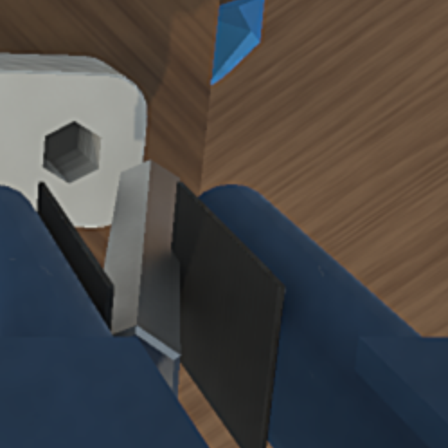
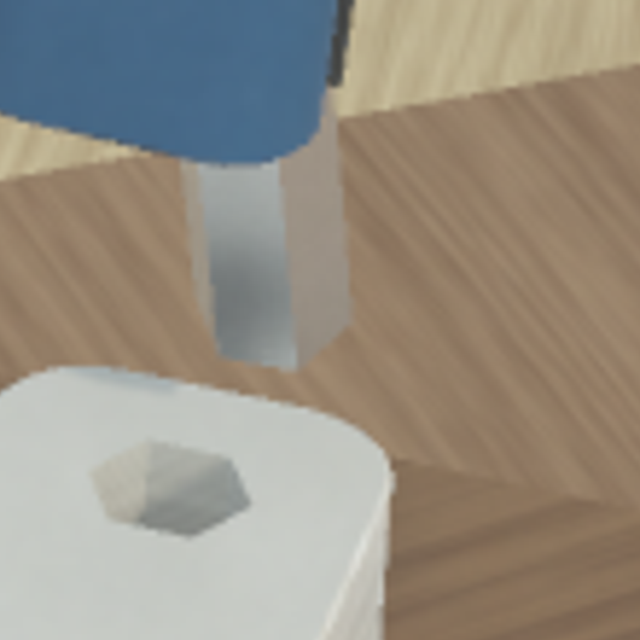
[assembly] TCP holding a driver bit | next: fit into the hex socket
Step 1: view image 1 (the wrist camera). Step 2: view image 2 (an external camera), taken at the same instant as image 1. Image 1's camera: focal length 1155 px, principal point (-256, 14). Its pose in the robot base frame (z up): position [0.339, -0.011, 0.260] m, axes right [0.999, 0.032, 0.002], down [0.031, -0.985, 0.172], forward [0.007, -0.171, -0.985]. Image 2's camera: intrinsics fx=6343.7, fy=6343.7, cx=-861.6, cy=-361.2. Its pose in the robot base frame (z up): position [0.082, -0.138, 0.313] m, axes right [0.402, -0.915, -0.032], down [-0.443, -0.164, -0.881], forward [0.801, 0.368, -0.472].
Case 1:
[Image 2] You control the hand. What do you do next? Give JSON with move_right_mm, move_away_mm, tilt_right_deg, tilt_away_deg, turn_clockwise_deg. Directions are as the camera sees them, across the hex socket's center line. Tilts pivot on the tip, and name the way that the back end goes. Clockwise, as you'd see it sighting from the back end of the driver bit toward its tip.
{"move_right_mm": -5.6, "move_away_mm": -9.0, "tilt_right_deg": 5, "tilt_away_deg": 20, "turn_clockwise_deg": 2}
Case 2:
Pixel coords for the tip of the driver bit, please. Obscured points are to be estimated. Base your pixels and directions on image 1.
(149, 189)
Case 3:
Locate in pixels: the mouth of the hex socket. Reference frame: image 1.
(71, 152)
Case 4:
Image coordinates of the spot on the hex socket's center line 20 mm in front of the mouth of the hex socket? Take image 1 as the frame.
(111, 193)
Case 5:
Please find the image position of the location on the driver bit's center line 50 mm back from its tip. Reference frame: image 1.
(138, 313)
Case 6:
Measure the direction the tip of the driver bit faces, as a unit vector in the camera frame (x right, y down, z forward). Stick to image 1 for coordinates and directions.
[0.35, -0.13, 0.93]
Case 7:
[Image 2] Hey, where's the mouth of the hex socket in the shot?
(169, 488)
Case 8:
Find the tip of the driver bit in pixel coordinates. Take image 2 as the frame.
(274, 315)
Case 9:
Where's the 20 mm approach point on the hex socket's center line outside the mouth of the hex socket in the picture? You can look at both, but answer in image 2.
(185, 211)
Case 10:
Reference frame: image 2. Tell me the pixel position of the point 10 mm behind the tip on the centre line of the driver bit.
(264, 215)
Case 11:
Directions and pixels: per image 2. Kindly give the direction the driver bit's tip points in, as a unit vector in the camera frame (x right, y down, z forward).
[0.18, 0.67, 0.72]
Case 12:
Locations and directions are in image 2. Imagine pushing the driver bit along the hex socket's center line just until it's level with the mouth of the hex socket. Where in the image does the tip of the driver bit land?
(268, 410)
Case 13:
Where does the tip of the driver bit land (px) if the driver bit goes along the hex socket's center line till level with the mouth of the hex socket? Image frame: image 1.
(133, 175)
